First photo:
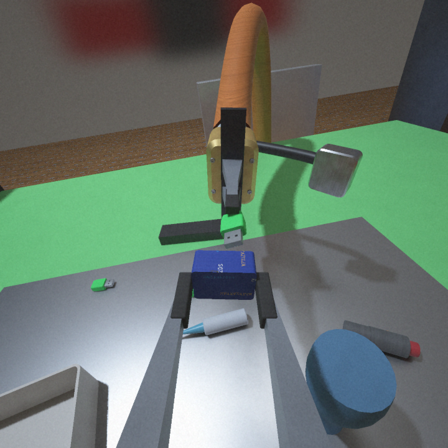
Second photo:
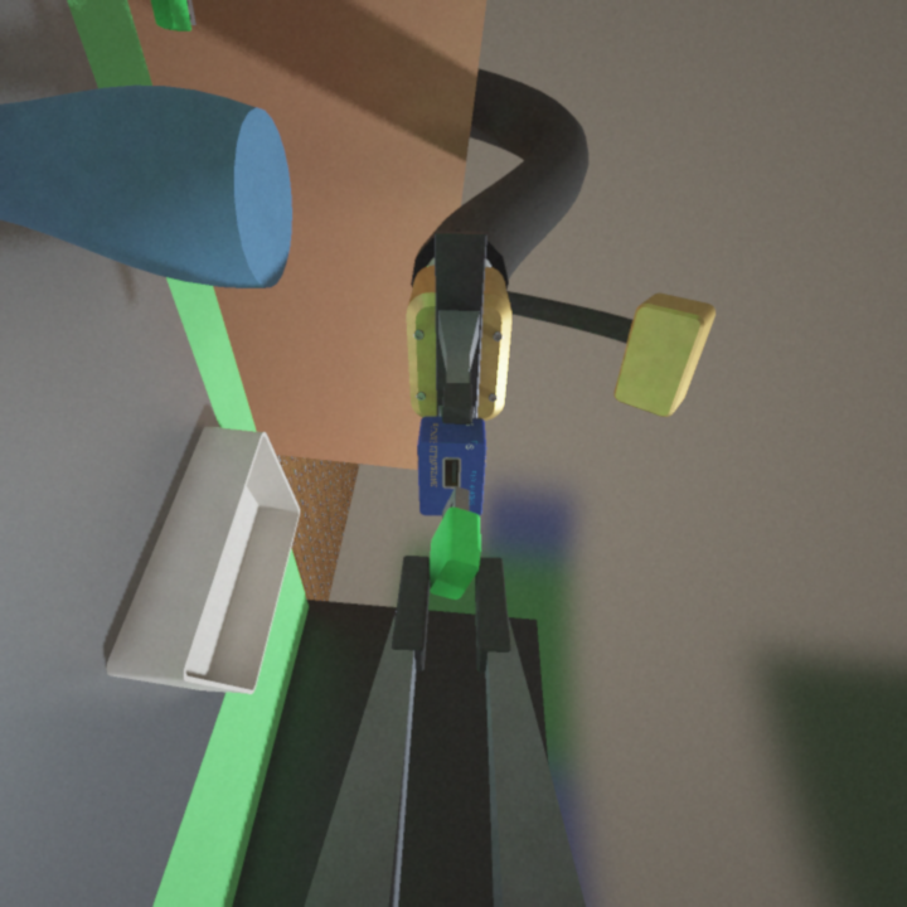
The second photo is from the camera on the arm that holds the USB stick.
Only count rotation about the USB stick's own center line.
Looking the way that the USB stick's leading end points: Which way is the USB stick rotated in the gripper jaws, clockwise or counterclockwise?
Clockwise
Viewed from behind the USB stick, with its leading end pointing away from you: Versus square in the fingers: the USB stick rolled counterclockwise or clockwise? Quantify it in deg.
Clockwise, 21 degrees
